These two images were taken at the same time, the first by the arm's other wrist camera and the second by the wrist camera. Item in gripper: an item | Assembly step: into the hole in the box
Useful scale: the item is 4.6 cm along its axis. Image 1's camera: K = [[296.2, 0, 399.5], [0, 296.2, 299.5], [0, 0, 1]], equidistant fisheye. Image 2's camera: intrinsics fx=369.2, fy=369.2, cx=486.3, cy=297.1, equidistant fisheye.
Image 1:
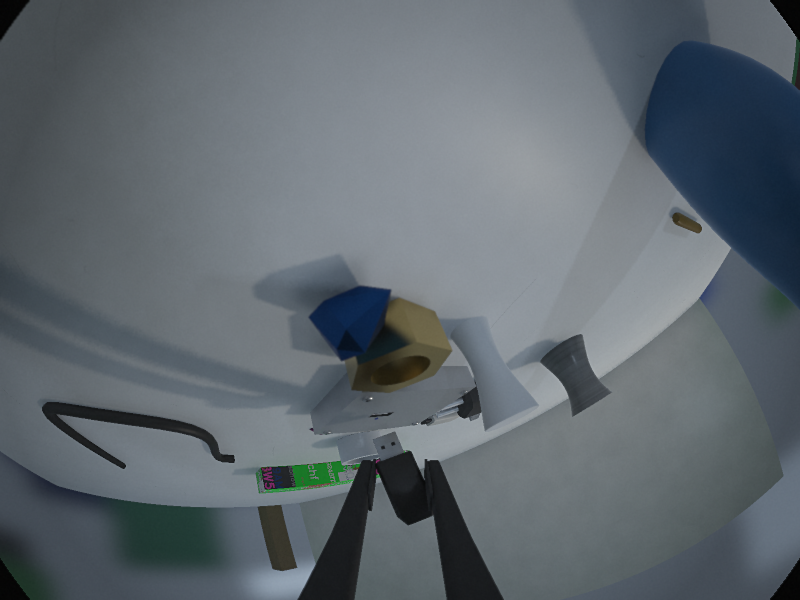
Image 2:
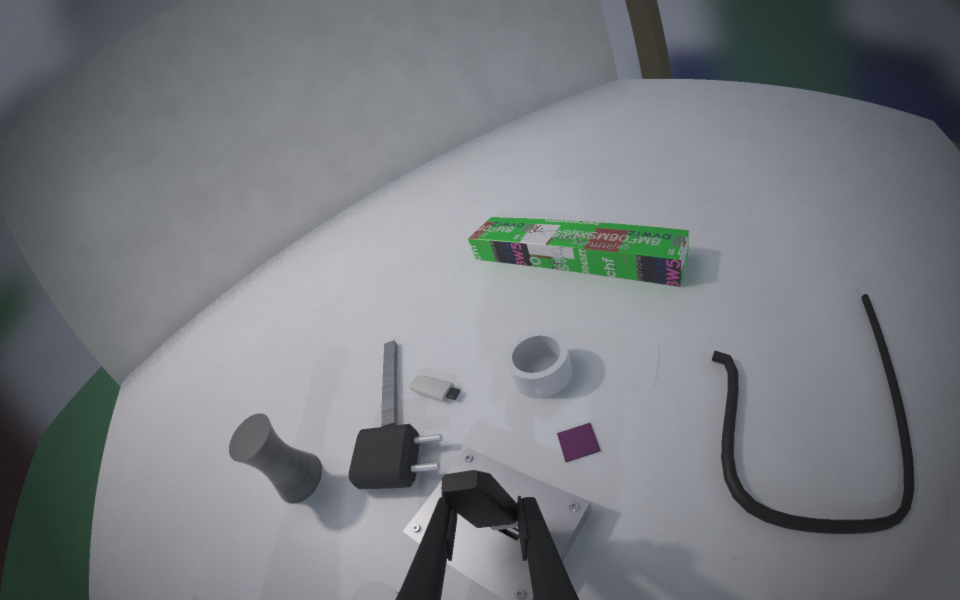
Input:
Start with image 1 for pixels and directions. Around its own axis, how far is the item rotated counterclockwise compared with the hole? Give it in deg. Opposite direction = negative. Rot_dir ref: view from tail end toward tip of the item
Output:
35

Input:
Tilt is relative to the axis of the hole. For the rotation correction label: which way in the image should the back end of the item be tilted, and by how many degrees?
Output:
Left, 5°

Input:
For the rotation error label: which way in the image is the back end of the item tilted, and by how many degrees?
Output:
Right, 5°

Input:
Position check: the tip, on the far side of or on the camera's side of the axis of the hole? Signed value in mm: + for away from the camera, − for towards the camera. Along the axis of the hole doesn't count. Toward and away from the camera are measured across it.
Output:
-0.6

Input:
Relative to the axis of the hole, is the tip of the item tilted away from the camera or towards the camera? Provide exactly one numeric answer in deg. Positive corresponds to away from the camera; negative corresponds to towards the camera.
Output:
-3
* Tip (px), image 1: (383, 435)
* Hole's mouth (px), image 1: (381, 414)
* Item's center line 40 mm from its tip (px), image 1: (415, 508)
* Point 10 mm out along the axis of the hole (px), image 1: (386, 432)
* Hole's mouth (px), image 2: (508, 530)
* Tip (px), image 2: (506, 524)
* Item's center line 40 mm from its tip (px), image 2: (467, 488)
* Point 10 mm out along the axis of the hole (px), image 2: (502, 524)
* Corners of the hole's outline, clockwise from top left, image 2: (500, 519), (523, 531), (517, 541), (494, 528)
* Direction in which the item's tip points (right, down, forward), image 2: [0.38, 0.76, 0.53]
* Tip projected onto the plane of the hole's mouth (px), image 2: (512, 530)
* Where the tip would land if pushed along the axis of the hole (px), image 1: (377, 415)

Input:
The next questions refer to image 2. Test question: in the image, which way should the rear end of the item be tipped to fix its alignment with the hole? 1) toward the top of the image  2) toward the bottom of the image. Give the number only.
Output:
2

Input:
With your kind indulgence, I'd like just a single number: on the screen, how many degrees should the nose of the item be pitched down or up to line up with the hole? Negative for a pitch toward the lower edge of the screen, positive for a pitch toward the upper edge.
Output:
+3°

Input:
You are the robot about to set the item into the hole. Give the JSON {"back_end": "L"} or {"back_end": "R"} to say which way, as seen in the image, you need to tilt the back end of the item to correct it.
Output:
{"back_end": "R"}

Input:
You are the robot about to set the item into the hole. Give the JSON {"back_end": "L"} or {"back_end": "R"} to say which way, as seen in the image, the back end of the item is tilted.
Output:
{"back_end": "L"}
